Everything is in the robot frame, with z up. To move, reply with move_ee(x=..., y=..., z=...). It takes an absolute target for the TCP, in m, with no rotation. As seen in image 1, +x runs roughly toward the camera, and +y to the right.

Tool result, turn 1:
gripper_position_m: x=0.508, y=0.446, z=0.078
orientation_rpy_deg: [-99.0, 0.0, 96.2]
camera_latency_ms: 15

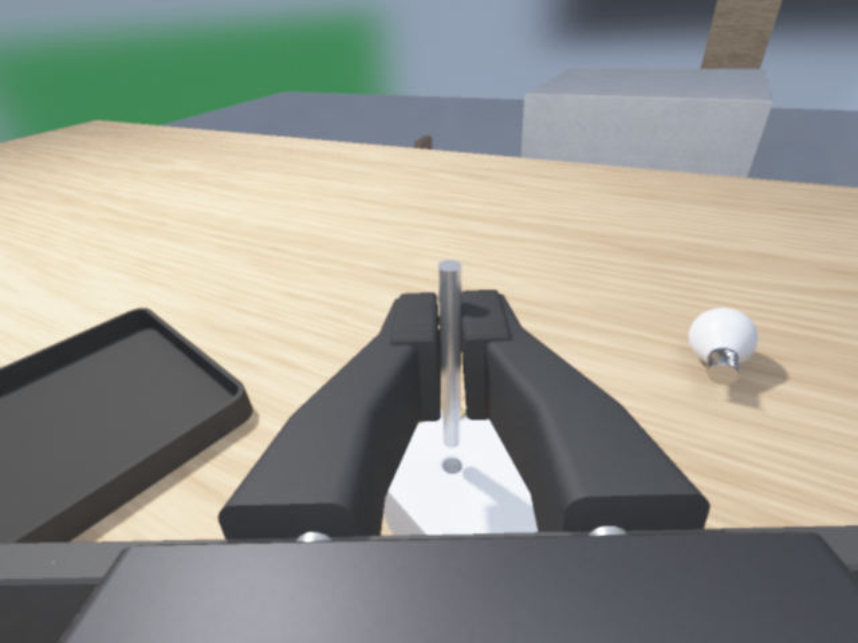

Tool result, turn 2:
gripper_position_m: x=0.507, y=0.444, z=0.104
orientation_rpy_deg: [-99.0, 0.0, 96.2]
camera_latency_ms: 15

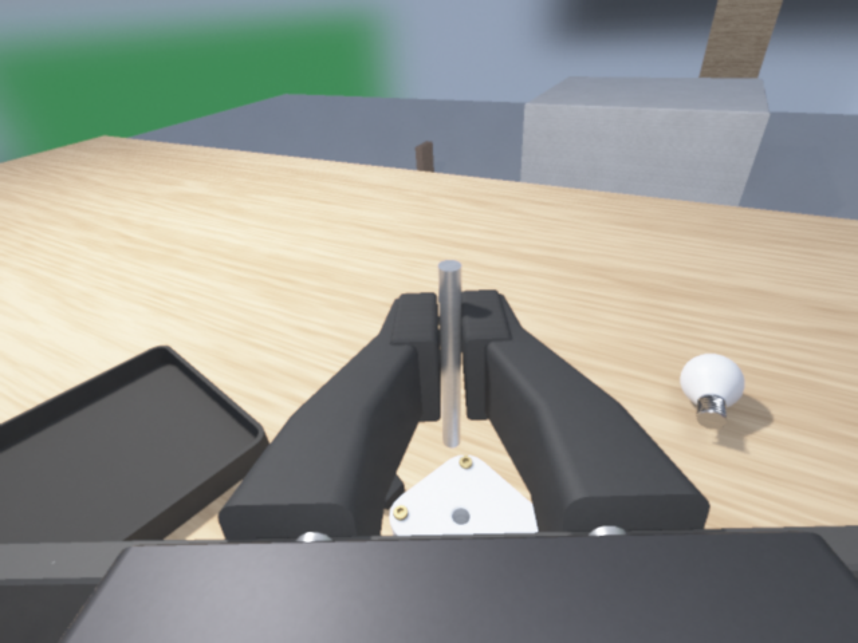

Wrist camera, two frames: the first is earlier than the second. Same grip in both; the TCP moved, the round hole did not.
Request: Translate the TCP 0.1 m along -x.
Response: move_ee(x=0.407, y=0.444, z=0.104)

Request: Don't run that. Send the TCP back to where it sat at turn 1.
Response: move_ee(x=0.508, y=0.446, z=0.078)

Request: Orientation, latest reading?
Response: [-99.0, 0.0, 96.2]
